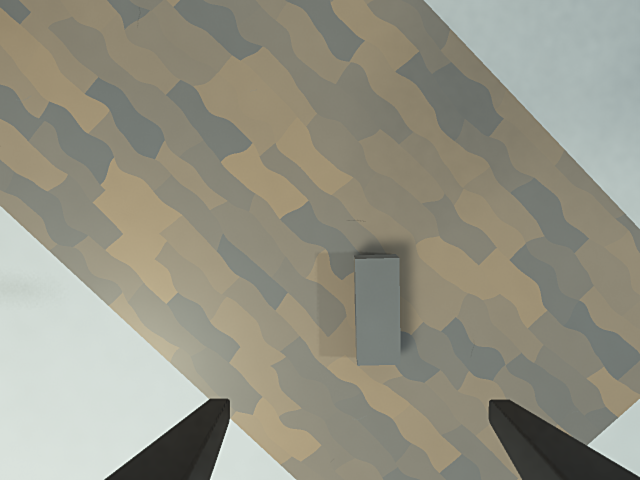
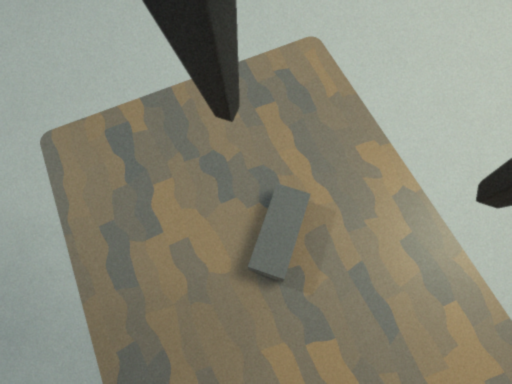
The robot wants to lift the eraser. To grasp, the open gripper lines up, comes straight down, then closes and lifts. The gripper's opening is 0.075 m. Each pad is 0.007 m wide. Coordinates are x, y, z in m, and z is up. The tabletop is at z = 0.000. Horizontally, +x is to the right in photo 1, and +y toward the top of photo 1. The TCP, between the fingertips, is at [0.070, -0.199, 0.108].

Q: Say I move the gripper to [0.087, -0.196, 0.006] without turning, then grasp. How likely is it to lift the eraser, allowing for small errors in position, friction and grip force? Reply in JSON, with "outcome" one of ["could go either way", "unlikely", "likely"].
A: {"outcome": "likely"}

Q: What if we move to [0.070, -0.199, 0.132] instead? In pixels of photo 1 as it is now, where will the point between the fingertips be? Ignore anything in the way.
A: [365, 453]

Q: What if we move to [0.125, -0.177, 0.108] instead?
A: [553, 334]

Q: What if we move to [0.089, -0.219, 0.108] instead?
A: [424, 473]

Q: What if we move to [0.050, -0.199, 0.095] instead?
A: [294, 391]
